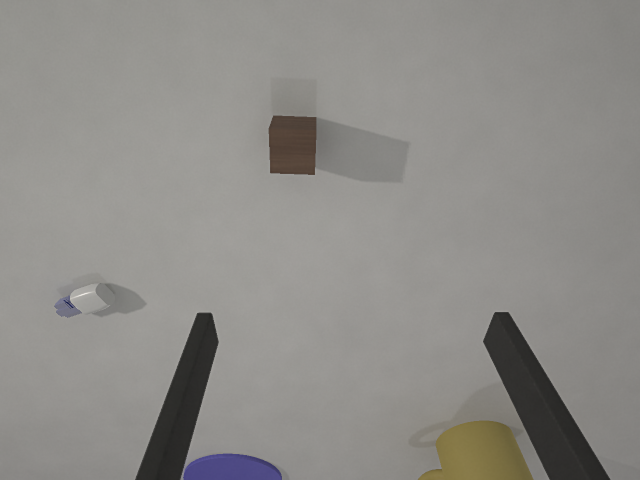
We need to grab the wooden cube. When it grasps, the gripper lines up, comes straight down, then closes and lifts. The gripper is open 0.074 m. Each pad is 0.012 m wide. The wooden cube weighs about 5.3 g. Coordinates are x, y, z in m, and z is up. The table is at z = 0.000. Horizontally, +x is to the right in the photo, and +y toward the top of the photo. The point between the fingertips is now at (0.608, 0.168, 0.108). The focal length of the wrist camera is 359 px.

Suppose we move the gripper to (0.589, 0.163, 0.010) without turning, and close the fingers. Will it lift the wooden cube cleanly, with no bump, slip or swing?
No

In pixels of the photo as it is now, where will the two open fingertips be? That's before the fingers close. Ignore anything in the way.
(224, 184) and (370, 184)

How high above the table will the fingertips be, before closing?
0.010 m
